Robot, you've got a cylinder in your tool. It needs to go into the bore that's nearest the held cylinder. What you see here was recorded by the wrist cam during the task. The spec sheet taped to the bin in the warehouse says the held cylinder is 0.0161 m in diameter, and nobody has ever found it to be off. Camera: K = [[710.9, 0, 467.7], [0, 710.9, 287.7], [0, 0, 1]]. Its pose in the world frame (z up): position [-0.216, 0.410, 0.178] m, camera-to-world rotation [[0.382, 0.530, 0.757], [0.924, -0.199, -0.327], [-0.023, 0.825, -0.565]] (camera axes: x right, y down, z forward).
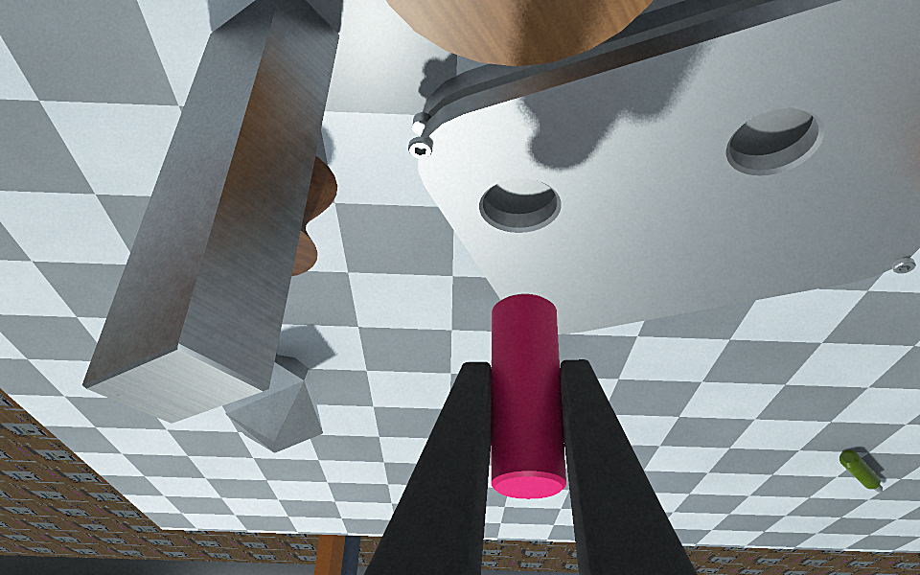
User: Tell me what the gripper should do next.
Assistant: It's lined up and straight, so guide it straight in.

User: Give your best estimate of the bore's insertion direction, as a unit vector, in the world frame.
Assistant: [0.00, 0.00, -1.00]

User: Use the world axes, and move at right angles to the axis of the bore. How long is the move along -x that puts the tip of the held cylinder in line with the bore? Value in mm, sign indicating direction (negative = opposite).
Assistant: -0.2

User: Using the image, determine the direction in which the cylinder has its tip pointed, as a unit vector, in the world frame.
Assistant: [0.00, 0.00, -1.00]

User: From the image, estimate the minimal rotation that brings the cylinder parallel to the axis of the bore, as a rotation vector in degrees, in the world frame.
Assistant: [0, 0, 0]
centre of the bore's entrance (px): x=520, y=206
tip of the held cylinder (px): x=523, y=309
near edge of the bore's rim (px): x=519, y=181
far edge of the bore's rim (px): x=520, y=230
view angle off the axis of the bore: 49°
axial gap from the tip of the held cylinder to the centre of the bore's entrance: 33.9 mm
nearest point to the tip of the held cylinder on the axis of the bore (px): x=522, y=310
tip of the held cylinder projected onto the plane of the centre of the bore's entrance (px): x=521, y=206
